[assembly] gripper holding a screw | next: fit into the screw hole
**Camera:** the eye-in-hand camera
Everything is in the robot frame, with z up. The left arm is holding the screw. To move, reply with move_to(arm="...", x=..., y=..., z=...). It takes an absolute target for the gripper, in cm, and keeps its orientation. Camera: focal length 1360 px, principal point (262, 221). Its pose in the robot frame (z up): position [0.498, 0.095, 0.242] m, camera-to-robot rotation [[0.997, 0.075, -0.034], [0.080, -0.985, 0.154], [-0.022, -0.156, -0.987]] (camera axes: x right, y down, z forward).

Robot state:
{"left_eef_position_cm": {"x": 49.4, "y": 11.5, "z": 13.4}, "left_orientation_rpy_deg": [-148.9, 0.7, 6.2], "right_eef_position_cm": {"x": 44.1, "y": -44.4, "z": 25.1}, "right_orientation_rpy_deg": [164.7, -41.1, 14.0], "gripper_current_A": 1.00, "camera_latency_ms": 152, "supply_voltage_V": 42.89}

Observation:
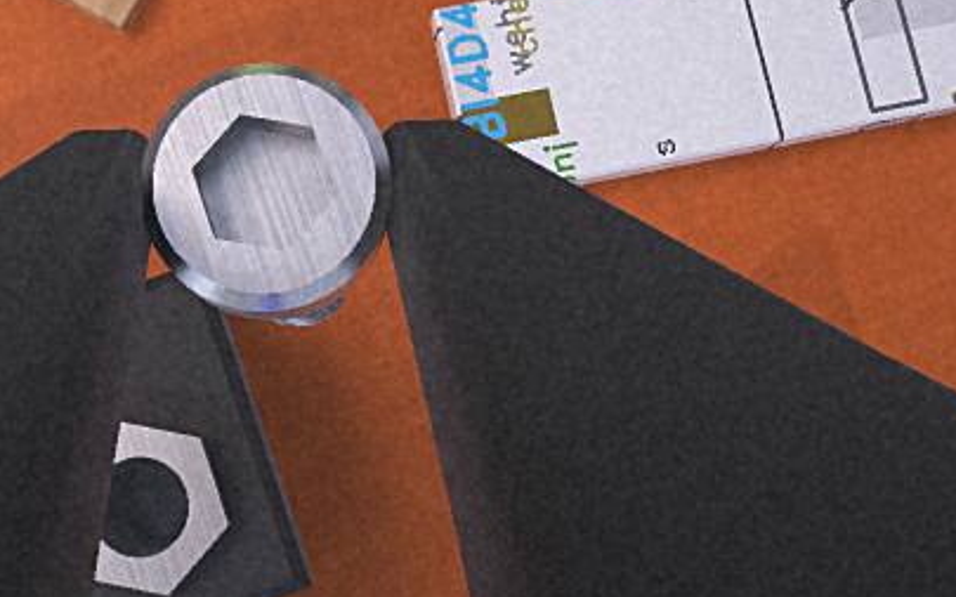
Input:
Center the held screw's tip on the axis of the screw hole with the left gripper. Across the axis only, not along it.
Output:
move_to(arm="left", x=47.6, y=8.7, z=13.4)

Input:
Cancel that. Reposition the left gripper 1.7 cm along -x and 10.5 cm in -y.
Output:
move_to(arm="left", x=47.7, y=1.0, z=13.4)

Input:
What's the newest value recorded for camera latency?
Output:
152 ms
